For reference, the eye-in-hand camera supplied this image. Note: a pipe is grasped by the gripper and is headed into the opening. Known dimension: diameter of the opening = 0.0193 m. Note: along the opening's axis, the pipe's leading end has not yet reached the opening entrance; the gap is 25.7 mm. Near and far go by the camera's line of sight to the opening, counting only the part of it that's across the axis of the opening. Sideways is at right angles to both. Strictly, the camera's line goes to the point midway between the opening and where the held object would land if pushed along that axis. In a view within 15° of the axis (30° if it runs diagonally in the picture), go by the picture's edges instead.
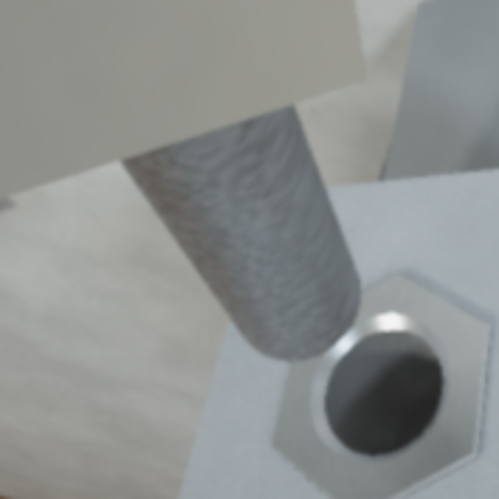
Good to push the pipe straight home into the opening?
Not yet. Swing the pipe's tail end 6 degrees to the left and 18 degrees further from the camera, pivoting on its tip. Then guide it straight in.
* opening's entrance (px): [378, 385]
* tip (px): [296, 295]
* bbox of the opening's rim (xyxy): [320, 324, 439, 451]
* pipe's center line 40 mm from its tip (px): [215, 141]
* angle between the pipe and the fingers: 39 degrees
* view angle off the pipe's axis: 25 degrees
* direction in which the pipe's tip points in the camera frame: [0.19, 0.59, 0.78]
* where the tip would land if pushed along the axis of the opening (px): [378, 382]
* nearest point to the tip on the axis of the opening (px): [295, 298]
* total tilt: 19 degrees
